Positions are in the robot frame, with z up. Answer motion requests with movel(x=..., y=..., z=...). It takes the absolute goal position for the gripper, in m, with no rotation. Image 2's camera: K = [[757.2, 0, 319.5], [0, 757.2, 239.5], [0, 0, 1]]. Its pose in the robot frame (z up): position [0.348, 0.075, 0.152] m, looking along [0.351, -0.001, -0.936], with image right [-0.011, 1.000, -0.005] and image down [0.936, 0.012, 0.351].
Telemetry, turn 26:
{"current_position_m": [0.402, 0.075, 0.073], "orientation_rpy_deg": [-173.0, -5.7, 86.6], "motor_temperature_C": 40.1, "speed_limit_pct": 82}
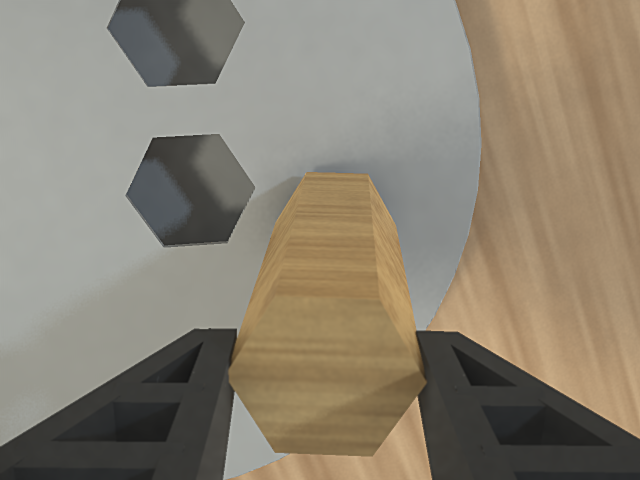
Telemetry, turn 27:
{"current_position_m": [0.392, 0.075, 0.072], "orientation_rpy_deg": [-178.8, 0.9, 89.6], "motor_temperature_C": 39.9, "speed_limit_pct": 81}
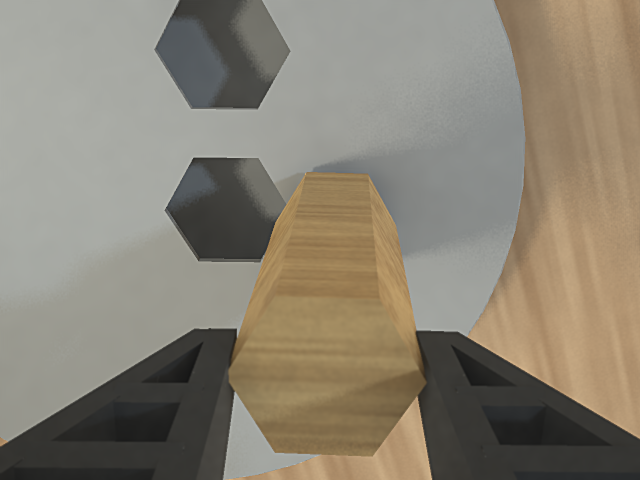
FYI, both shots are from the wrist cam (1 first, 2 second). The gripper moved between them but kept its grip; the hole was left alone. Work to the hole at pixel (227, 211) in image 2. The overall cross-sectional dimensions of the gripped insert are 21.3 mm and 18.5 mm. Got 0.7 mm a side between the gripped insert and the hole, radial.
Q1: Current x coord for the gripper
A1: 0.392

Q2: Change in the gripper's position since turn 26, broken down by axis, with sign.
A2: [-0.010, 0.000, -0.001]

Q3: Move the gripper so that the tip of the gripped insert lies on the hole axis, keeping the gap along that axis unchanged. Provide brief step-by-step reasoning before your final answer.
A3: Now at [0.392, 0.075, 0.072]
Move by [-0.001, -0.019, 0.000]
x: 0.392 - 0.001 = 0.391
y: 0.075 - 0.019 = 0.056
z: 0.072 + 0.000 = 0.072
Answer: movel(x=0.391, y=0.056, z=0.072)
